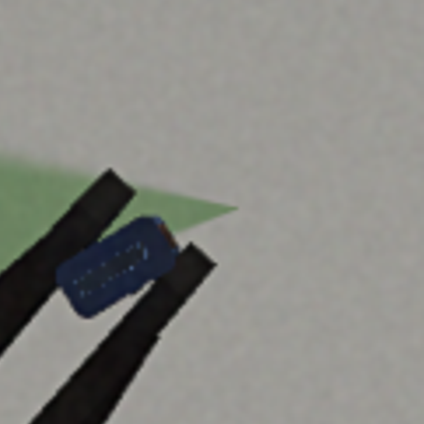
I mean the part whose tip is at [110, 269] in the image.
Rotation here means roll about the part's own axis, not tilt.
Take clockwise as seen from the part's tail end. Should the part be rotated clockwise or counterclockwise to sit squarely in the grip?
clockwise
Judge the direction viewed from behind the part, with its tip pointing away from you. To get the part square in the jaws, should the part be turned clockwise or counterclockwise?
clockwise
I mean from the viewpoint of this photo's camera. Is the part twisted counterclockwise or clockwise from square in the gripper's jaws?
clockwise
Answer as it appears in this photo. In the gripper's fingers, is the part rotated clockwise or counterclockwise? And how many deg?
clockwise, 16.8 degrees
